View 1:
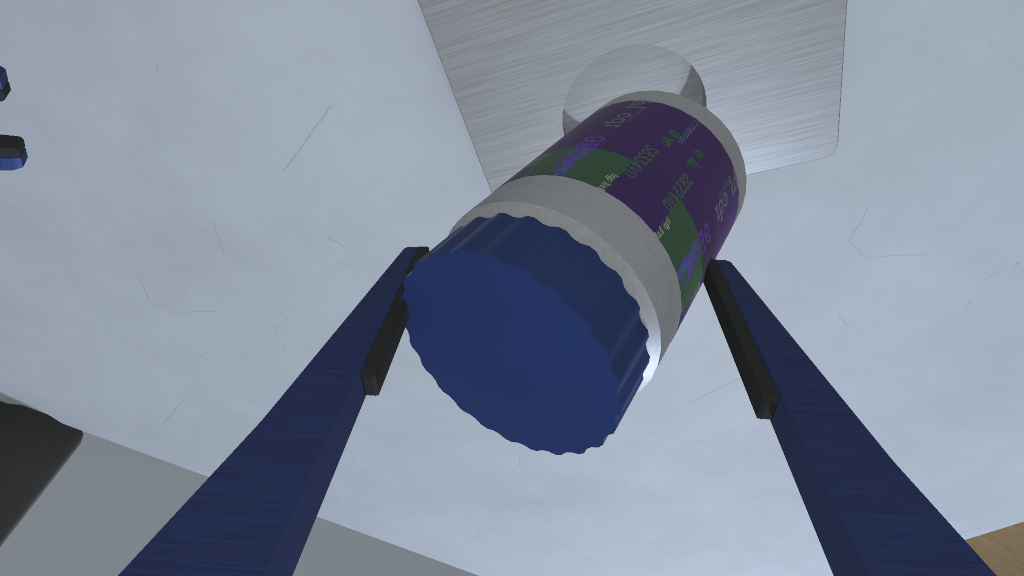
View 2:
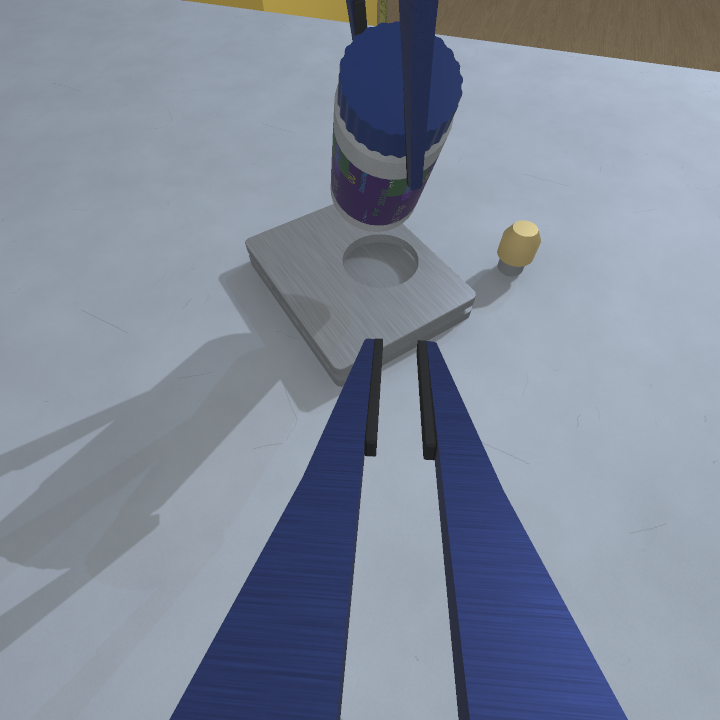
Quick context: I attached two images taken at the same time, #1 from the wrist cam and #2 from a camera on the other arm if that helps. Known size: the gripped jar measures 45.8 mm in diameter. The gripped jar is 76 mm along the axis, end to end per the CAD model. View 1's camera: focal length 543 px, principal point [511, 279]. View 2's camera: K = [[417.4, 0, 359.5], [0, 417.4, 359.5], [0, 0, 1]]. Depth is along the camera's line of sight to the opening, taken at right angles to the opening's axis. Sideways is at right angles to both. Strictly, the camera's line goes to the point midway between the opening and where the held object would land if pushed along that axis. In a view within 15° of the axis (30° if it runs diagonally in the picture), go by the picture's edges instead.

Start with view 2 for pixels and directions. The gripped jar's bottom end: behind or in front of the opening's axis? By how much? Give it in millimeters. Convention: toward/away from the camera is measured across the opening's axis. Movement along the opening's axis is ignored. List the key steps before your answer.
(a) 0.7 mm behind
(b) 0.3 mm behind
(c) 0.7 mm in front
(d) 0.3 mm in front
View 2: leading end at [374, 191], opening at [380, 259]
View 1: leading end at [655, 176], opening at [633, 117]
Let g be the gap along the axis, d the offset away from view 2's camera, and s the offset to the right in view 2
s ≈ -4.8 mm
In view 2 it looks 34.5 mm out along the axis: 0.73 g + 0.68 d + 0.01 s = 34.5
In view 1 it looks 2.3 mm across the axis (right is positive): 0.8 d - 0.6 s = 2.3
Solving: g = 48.0 mm, d = -0.7 mm
Answer: c
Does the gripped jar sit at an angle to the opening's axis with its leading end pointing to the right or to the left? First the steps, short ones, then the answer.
Leading end at [374, 191]
50 mm back along its center line: [389, 128]
If it were straight, that would be at [376, 87]
The difference has a component of 14.4 px to the right
At about 2.41 px/mm, that's 14.4 / 2.41 = 6.0 mm
Its back end leans asin(6.0 / 50) = 7° that way, so its leading end points to the left
Answer: Left
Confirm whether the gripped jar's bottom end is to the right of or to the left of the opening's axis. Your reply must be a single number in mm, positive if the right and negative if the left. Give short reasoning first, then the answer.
Leading end at [374, 191], opening at [380, 259]
Gap along the axis ≈ 48.1 mm
Pushed straight in, it lands at [372, 260]
Its miss has a component of 7.8 px to the left
Scale that way ≈ 1.61 px/mm
Offset = 7.8 / 1.61 = 4.8 mm
Answer: -4.8
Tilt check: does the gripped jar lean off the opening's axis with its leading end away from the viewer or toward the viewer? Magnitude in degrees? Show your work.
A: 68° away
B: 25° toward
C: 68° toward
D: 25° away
If it were straight, the gripped jar would be seen about 55° from end-on
It's seen about 30° from end-on
Its back end leans 55 - 30 = 25° toward the viewer, so its leading end points away from the viewer
Answer: D
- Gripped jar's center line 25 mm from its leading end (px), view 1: [618, 221]
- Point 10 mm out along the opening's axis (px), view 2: [381, 247]
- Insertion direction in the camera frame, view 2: [0.01, 0.55, 0.84]
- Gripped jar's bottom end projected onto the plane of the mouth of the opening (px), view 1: [637, 103]
